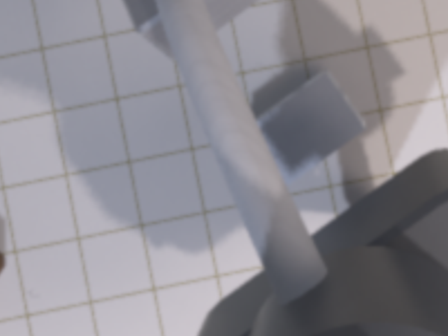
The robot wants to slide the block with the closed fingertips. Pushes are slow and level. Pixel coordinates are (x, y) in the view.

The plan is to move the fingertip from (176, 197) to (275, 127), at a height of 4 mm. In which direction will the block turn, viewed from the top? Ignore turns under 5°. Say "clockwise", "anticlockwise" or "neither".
clockwise
